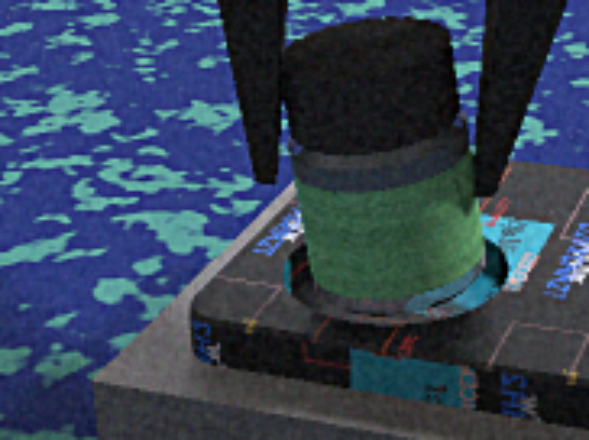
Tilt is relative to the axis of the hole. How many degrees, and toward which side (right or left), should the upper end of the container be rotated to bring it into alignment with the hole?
7.1° to the right
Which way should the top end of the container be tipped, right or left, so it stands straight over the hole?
It should be tipped right.
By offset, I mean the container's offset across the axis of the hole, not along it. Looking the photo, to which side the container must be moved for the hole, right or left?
Left
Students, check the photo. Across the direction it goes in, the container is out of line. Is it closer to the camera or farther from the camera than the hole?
Closer
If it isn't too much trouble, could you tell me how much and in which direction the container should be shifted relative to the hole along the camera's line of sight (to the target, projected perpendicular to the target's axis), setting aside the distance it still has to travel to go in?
7 mm away from the camera
